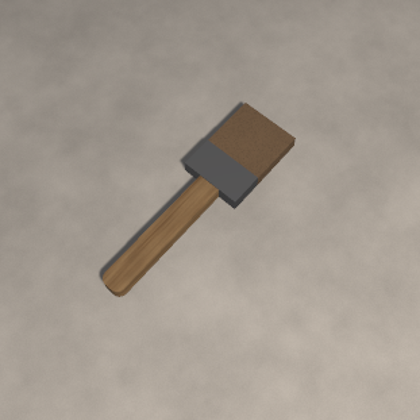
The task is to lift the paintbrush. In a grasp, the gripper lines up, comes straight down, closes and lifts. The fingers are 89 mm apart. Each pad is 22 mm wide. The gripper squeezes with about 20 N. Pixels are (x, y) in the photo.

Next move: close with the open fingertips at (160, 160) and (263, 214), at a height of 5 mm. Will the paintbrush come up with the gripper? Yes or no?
Yes
